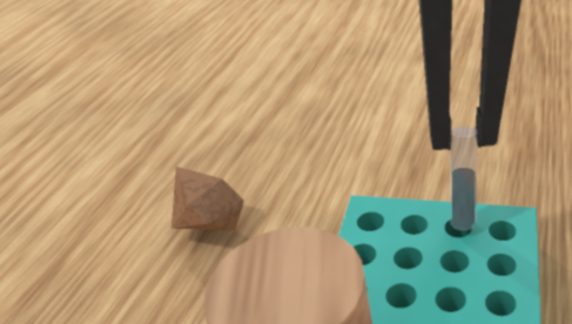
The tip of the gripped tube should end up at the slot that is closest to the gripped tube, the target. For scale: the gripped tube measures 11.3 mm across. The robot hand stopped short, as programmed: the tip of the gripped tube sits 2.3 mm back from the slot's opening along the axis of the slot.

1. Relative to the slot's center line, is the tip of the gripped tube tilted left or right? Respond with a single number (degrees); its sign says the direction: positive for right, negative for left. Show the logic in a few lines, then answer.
Tip at (463, 224)
30 mm back along its center line: (463, 160)
If it were straight, that would be at (465, 169)
The difference has a component of 1.8 px left
At about 2.44 px/mm, that's 1.8 / 2.44 = 0.7 mm
Its top leans asin(0.7 / 30) = 1° that way, so its tip points right
Final answer: 1
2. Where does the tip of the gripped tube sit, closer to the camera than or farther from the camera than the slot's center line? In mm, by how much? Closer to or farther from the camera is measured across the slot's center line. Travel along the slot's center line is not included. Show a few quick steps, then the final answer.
Tip at (463, 224), slot at (458, 227)
Gap along the axis ≈ 2.3 mm
Pushed straight in, it lands at (463, 228)
Its miss has a component of 0.4 px closer to the camera
Scale that way ≈ 1.67 px/mm
Offset = 0.4 / 1.67 = 0.2 mm
Final answer: Closer, 0.2 mm
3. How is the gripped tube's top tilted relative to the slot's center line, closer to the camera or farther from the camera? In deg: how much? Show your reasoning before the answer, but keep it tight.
Tip at (463, 224)
30 mm back along its center line: (463, 160)
If it were straight, that would be at (465, 169)
The difference has a component of 10.6 px farther from the camera
At about 1.56 px/mm, that's 10.6 / 1.56 = 6.8 mm
Its top leans asin(6.8 / 30) = 13° that way, so its tip points closer to the camera
Final answer: Farther, 13 deg
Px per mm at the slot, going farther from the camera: 1.7
